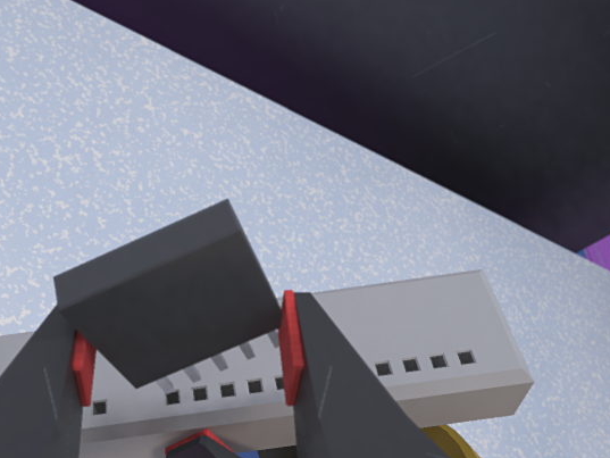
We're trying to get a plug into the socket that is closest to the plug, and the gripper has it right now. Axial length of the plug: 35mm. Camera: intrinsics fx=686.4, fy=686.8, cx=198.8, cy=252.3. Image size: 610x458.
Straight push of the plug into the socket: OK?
Not yet. Tilt the plug's tail end 14 degrees right, pivoting on its tip. Twist it 9 degrees clockwise, as seen from its tail end. Then guide it straight in.
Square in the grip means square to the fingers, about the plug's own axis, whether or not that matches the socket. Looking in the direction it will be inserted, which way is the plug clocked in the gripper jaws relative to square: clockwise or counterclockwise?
Counterclockwise
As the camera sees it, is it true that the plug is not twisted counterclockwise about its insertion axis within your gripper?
No
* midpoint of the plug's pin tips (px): (223, 366)
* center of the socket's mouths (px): (227, 389)
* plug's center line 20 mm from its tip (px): (182, 308)
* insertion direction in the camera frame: [0.09, 0.61, 0.79]
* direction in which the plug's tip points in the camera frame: [0.33, 0.55, 0.76]
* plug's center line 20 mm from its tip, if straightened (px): (215, 301)
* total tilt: 14 degrees
